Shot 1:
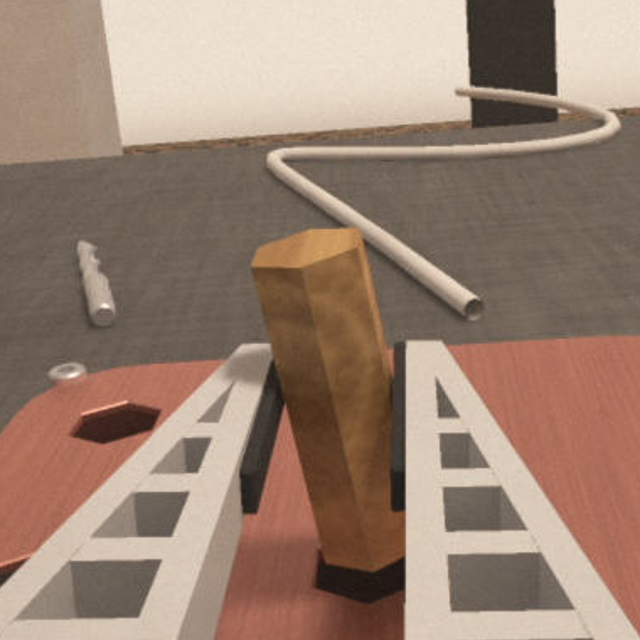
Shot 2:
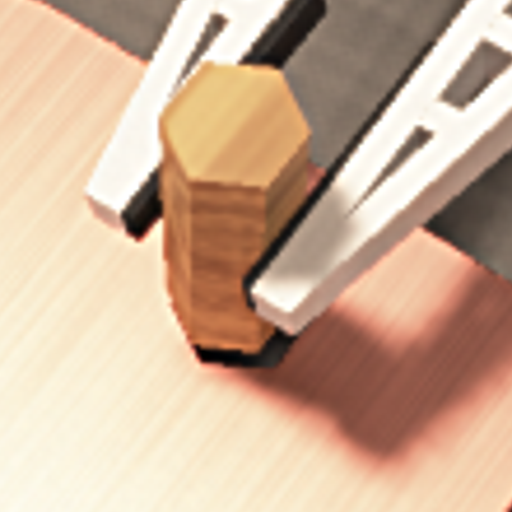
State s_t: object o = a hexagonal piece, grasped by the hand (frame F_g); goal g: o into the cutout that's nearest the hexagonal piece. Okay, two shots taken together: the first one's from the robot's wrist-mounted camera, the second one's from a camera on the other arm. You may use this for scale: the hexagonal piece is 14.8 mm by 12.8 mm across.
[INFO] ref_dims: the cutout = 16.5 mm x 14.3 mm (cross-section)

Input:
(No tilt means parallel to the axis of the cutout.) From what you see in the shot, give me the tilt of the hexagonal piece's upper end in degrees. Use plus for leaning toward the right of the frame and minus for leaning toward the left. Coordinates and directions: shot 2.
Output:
5.7°
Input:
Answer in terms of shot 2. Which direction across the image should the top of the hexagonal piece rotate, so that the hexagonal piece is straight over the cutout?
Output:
Left
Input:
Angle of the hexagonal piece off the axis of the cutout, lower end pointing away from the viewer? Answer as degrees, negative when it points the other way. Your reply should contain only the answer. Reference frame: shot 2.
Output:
+4.7
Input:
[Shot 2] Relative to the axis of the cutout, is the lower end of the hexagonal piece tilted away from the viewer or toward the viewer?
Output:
away
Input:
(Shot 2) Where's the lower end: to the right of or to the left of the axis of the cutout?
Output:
left
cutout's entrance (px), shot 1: x=369, y=564
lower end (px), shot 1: x=375, y=538
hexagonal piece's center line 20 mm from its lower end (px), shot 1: x=343, y=403
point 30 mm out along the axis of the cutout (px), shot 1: x=351, y=354
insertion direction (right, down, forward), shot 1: [0.06, 0.96, 0.29]
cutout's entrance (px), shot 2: x=244, y=308
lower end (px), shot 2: x=230, y=296
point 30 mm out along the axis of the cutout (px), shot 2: x=215, y=175
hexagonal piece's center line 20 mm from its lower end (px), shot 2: x=232, y=218
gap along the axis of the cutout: 3.4 mm
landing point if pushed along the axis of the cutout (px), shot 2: x=233, y=309
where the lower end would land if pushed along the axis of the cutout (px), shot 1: x=377, y=560
